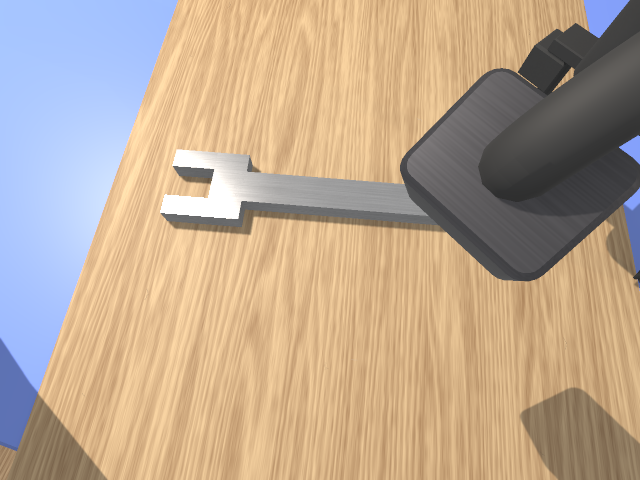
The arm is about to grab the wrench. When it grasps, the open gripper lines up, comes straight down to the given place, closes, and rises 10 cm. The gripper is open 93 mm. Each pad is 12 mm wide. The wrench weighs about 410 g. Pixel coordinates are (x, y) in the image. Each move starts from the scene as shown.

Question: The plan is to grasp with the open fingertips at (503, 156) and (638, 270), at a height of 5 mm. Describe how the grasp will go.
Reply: A finger catches its edge, and pushes it aside.

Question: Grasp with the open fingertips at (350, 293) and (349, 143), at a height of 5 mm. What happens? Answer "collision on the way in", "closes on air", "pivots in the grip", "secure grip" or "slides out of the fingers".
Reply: secure grip

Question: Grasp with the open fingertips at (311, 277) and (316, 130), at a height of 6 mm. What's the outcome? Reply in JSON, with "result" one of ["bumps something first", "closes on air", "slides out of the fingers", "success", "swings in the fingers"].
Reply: {"result": "success"}

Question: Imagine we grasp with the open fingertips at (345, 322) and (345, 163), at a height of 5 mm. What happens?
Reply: It's held firmly, and lifts cleanly.

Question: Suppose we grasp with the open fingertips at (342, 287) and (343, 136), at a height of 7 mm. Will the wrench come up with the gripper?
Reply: Yes.

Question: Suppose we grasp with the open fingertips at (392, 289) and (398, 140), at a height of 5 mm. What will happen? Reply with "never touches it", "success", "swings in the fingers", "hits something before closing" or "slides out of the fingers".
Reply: success
